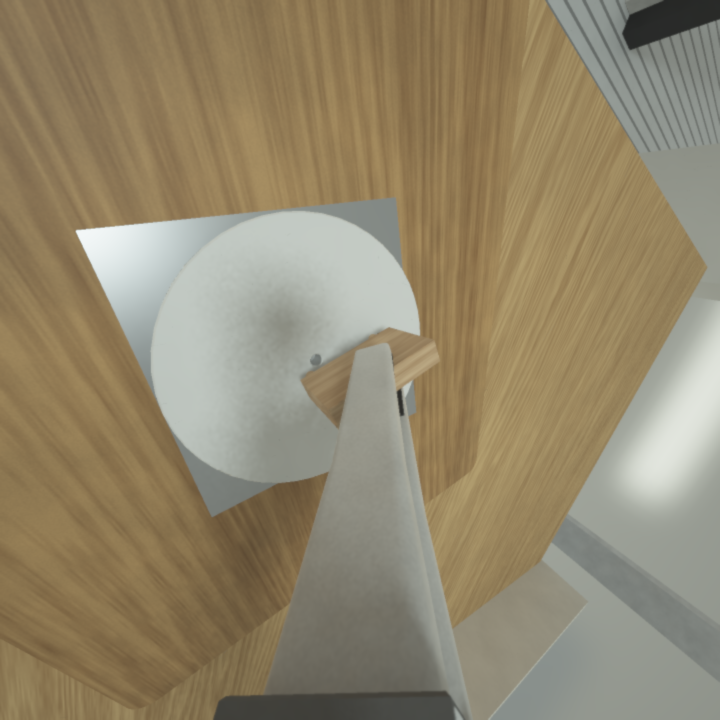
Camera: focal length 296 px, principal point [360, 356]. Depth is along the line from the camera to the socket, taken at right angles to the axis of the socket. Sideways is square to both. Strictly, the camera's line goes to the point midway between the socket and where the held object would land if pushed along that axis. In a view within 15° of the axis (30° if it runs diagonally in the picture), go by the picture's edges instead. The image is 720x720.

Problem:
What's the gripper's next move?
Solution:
Swing the held part's tail end 3° farther from the camera, pivoting on its leading end. Roll it 13° clockwise, as seen from its tail end. Shift the held part 5 mm up in the image and 3 mm farther from the camera. Then push it straight in.
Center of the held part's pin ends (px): [342, 356]
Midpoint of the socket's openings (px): [349, 348]
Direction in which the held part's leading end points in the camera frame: [-0.47, -0.24, 0.85]
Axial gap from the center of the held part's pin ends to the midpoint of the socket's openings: 2 mm
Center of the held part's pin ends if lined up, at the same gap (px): [351, 349]
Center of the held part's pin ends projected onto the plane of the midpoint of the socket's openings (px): [340, 355]
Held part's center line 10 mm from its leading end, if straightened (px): [351, 361]
